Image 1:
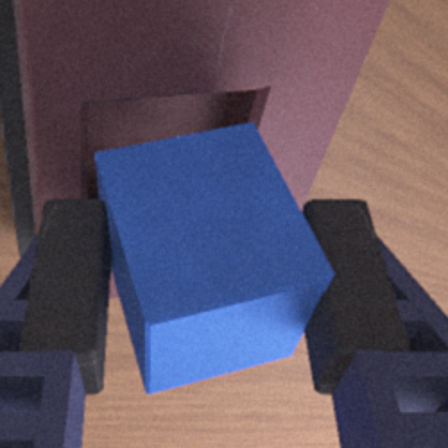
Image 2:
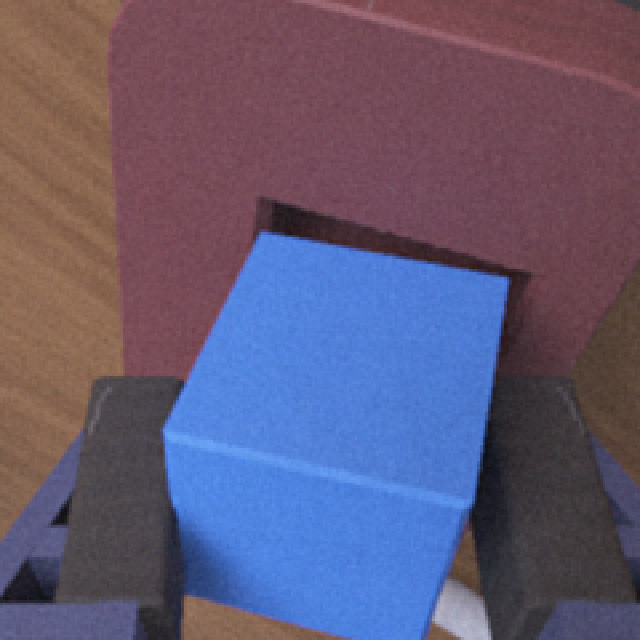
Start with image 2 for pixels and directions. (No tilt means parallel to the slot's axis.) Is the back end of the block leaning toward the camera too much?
Yes
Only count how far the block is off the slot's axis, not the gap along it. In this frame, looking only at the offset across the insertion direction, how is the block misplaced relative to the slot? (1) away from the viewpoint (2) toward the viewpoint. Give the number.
2
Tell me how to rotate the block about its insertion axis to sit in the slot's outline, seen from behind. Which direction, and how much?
Clockwise, 7 degrees
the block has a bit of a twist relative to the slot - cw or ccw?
ccw
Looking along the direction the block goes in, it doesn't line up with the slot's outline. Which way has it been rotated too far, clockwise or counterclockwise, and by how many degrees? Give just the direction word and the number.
counterclockwise 7
